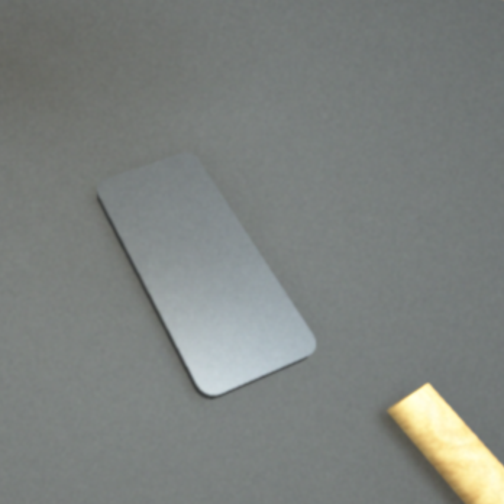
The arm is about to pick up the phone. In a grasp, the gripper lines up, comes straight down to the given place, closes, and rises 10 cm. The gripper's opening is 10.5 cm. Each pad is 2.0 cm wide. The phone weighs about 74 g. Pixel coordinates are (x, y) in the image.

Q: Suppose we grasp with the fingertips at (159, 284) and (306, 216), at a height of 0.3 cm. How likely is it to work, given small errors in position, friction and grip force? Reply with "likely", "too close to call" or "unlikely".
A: unlikely
